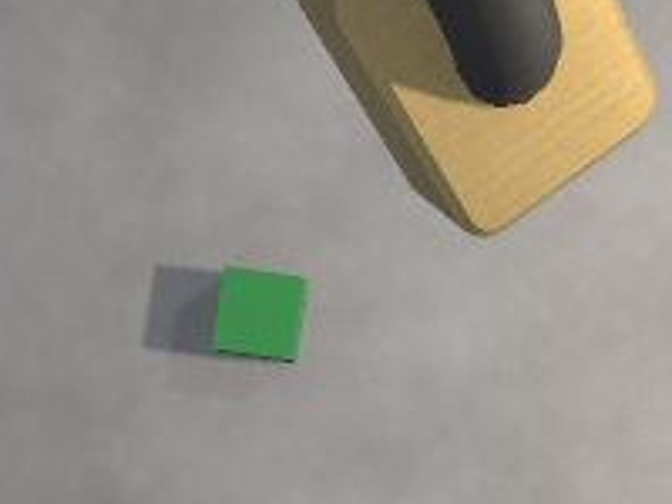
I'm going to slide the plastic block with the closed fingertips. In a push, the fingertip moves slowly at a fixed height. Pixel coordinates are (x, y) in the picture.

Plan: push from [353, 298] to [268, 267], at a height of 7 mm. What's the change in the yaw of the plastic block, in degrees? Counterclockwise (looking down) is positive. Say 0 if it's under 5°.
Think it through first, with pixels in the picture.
In the picture, it goes mostly left.
The center of mass is at [261, 315].
The push's line passes above the center of mass.
Pushing left, above the center of mass, turns it counterclockwise.
Answer: 52
